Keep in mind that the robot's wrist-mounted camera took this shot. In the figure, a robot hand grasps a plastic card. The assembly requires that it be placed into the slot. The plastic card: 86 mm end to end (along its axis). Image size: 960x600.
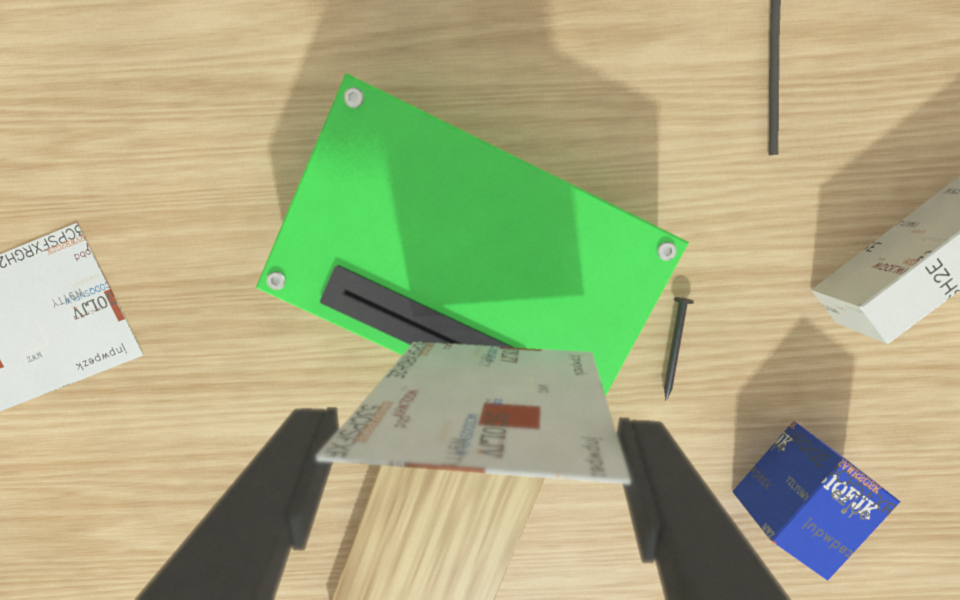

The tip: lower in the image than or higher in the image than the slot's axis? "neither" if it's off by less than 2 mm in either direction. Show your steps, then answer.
Tip at (501, 348), slot at (423, 329)
Gap along the axis ≈ 8.4 mm
Pushed straight in, it lands at (501, 341)
Its miss has a component of 11.9 px toward the bottom of the picture
Scale that way ≈ 3.09 px/mm
Offset = 11.9 / 3.09 = 3.9 mm
Answer: lower

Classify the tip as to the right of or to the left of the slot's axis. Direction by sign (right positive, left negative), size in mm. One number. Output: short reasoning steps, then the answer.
Tip at (501, 348), slot at (423, 329)
Gap along the axis ≈ 8.4 mm
Pushed straight in, it lands at (501, 341)
Its miss has a component of 77.2 px right
Scale that way ≈ 3.18 px/mm
Offset = 77.2 / 3.18 = 24.3 mm
Answer: 24.3

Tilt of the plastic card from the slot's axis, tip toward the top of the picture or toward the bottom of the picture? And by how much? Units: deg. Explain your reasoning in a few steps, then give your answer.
Tip at (501, 348)
50 mm back along its center line: (487, 401)
If it were straight, that would be at (507, 405)
The difference has a component of 3.4 px toward the top of the picture
At about 4.22 px/mm, that's 3.4 / 4.22 = 0.8 mm
Its rear end leans asin(0.8 / 50) = 1° that way, so its tip points toward the bottom of the picture
Answer: down, 1°

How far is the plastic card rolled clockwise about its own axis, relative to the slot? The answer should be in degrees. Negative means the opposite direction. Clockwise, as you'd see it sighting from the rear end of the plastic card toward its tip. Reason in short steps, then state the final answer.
Across its tip, its midline runs from (418, 343) to (587, 353)
Matched to the slot, that would run from (425, 310) to (578, 385)
So it's rolled about 24° counterclockwise
Answer: -24

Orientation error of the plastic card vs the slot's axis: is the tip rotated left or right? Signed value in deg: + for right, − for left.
5

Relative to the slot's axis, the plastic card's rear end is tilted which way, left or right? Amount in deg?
left, 5°

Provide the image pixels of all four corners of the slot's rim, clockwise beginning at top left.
(348, 291), (500, 362), (498, 366), (346, 295)

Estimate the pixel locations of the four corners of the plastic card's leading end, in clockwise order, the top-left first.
(418, 341), (587, 351), (587, 354), (418, 344)

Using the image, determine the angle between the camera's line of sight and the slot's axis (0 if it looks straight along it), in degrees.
14°

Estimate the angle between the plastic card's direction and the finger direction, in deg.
19°

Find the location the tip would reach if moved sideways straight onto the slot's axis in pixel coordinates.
(421, 335)
